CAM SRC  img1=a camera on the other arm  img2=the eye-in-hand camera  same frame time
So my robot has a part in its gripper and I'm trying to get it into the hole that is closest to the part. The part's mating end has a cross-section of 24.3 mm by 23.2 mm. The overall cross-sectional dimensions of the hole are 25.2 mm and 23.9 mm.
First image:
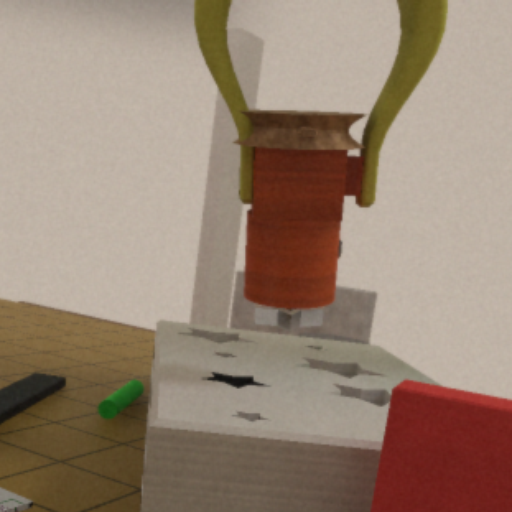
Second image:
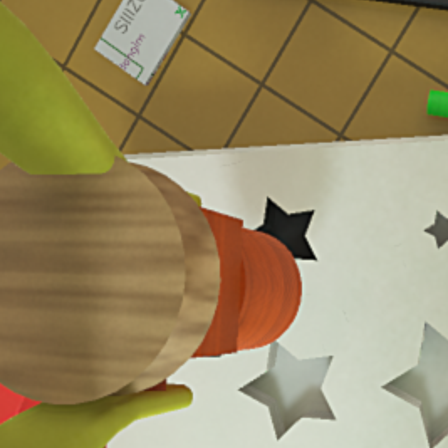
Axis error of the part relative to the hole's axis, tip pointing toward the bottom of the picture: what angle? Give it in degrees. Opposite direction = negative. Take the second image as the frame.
6
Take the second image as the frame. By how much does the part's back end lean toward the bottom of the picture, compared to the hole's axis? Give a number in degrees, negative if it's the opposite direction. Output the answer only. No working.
-6
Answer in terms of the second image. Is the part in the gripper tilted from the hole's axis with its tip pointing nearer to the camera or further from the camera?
nearer
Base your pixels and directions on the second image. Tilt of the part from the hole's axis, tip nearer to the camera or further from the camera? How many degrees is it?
nearer, 8°
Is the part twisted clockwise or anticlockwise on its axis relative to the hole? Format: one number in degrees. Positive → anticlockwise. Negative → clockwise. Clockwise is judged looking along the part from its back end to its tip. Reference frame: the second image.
-4
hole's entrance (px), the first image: (234, 380)
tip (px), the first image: (287, 322)
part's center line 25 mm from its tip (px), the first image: (291, 253)
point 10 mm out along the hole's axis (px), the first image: (238, 353)
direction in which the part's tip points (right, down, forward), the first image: [-0.03, 0.93, 0.36]
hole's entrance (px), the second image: (282, 236)
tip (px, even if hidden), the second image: (262, 291)
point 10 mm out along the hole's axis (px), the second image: (272, 235)
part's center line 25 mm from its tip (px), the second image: (214, 287)
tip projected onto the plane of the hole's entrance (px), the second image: (287, 286)
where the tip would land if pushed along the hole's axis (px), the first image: (278, 384)
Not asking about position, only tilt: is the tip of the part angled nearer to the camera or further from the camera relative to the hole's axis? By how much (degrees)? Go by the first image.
further, 9°
